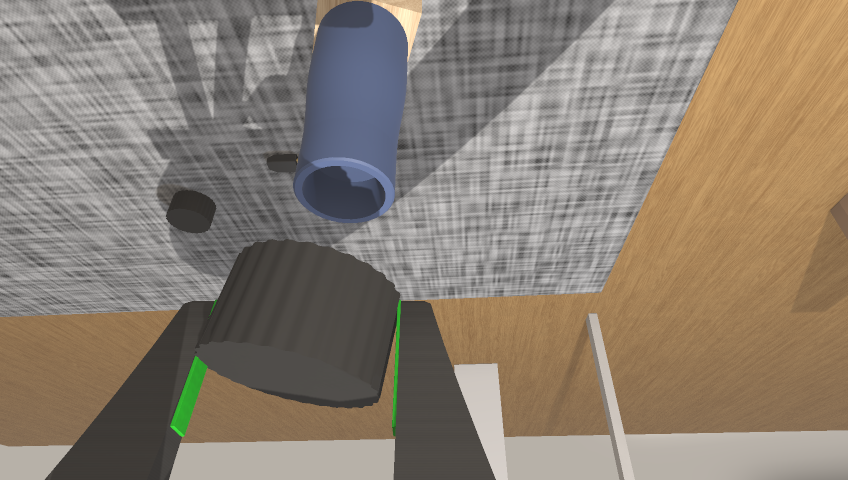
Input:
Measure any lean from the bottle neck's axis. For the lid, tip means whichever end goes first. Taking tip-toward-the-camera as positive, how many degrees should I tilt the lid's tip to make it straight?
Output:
-3 degrees

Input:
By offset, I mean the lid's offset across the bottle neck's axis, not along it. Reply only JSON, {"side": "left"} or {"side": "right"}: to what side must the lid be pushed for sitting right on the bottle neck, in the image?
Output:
{"side": "right"}

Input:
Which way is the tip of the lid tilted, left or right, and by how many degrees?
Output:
Right, 10 degrees

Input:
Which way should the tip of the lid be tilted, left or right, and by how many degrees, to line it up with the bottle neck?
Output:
Left, 10 degrees

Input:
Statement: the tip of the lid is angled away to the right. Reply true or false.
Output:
true

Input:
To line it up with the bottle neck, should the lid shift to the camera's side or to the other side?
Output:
the other side

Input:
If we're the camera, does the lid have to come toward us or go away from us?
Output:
away from us
